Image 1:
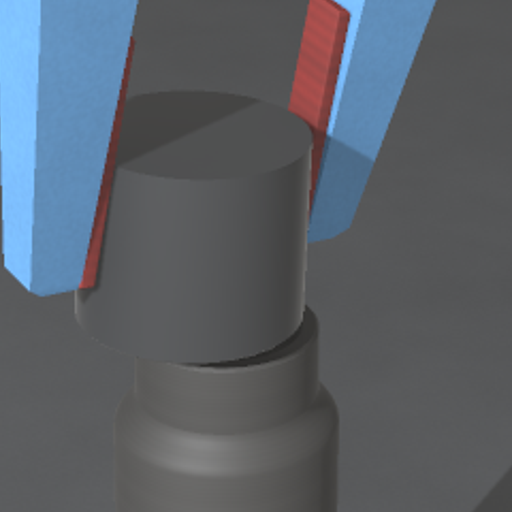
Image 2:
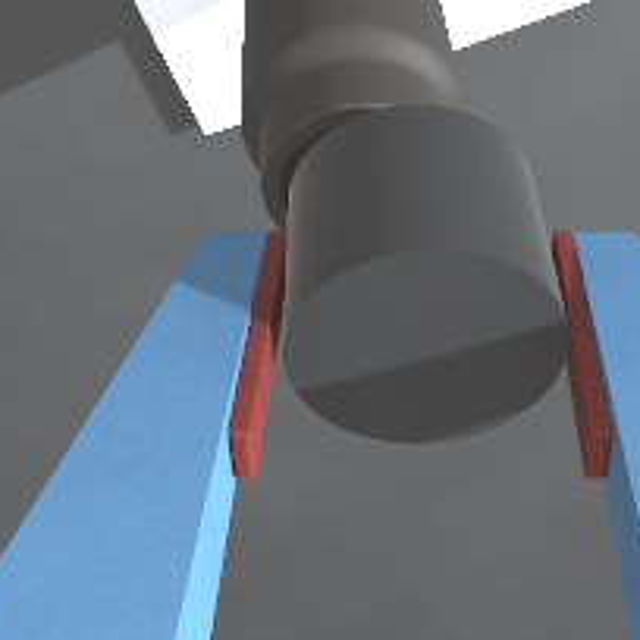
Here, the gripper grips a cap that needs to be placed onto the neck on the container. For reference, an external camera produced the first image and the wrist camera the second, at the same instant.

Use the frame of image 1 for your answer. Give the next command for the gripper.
Swing the cap's tail end 2 deg left, pivoting on its leading end. Move the cap 4.9 mm right and 3.1 mm farther from the camera. Then push it straight on.
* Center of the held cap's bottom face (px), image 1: (189, 311)
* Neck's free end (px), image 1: (227, 324)
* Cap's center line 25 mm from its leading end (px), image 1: (196, 135)
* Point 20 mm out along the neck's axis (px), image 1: (227, 187)
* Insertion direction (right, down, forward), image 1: [-0.06, 0.93, 0.37]
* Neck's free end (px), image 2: (361, 187)
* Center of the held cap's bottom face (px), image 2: (411, 203)
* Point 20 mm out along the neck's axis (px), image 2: (374, 299)
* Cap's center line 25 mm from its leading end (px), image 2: (427, 353)
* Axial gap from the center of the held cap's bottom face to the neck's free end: 3.6 mm
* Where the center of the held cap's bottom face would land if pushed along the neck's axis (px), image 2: (408, 185)
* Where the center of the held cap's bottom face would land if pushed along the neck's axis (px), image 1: (190, 336)
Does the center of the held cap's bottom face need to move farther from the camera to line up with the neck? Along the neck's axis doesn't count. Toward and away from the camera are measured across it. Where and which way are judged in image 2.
No
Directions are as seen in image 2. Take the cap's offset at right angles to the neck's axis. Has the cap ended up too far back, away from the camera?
Yes
